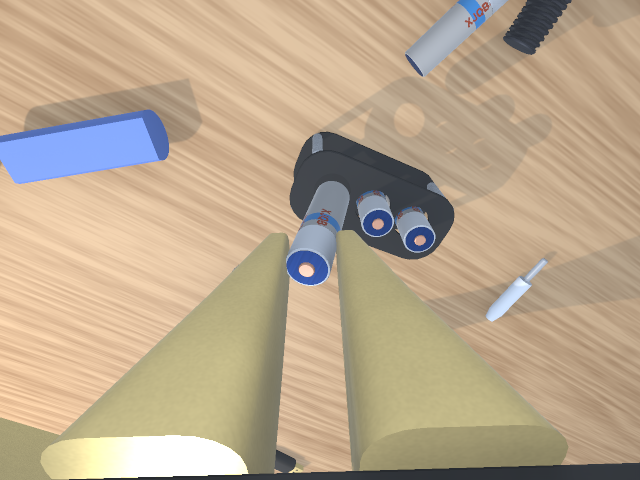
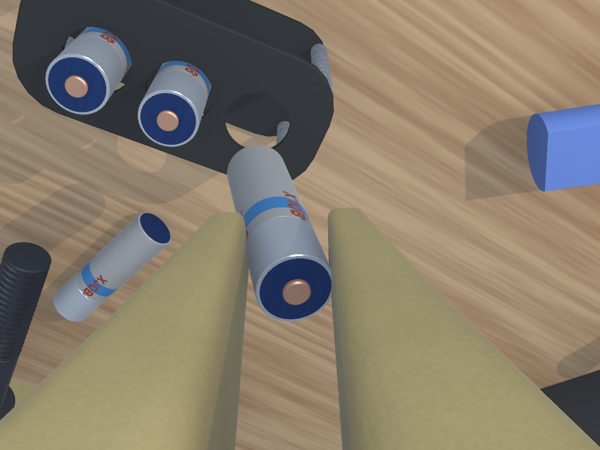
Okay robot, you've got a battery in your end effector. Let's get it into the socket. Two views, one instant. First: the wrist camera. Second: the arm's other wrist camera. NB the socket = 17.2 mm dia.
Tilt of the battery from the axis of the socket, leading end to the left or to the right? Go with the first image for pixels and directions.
right
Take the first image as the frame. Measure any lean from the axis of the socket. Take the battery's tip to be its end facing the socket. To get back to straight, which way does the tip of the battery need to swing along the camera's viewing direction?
Away from the camera
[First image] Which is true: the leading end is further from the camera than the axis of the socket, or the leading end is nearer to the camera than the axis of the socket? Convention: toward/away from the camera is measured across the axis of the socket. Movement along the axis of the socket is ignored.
nearer
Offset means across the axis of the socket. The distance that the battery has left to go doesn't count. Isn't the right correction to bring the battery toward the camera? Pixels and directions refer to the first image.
No
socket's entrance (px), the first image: (332, 191)
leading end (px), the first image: (332, 196)
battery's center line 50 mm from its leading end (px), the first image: (307, 268)
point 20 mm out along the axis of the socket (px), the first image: (333, 209)
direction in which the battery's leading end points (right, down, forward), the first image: [0.18, -0.53, 0.82]
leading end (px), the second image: (256, 171)
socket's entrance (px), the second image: (257, 123)
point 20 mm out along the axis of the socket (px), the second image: (252, 157)
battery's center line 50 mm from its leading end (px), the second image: (295, 290)
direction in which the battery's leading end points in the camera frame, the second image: [-0.20, -0.49, 0.85]
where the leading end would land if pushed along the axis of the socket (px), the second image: (259, 140)
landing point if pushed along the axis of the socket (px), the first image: (331, 181)
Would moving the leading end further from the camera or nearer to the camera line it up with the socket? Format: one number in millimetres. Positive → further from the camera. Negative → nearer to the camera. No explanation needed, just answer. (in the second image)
-4.8
